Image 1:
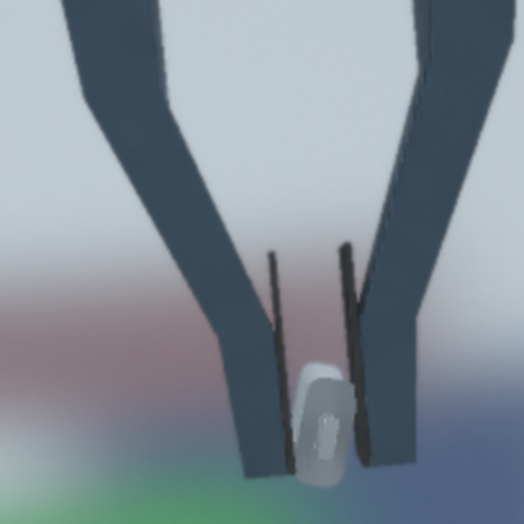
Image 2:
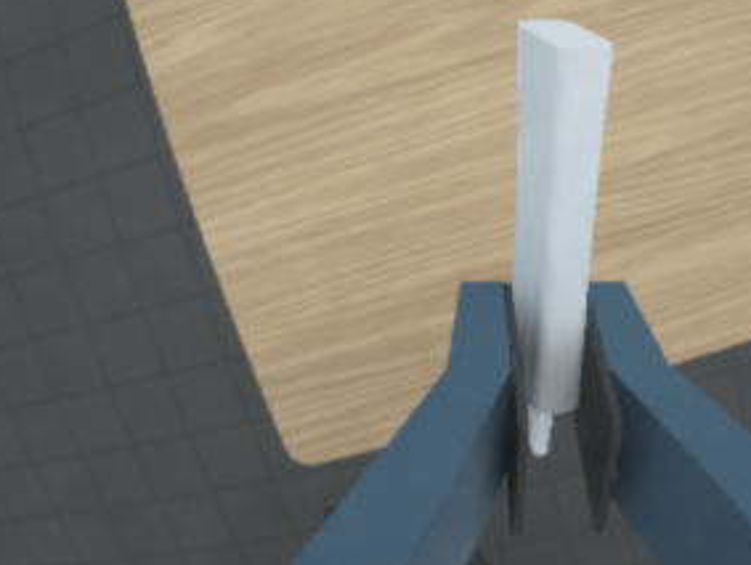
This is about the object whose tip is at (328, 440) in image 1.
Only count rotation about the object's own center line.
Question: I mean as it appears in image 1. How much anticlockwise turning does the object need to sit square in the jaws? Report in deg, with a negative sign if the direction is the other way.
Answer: 16
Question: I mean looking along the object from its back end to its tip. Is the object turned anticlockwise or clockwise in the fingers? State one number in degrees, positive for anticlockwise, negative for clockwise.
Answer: 16
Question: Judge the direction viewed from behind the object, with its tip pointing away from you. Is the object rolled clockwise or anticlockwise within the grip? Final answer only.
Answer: Anticlockwise
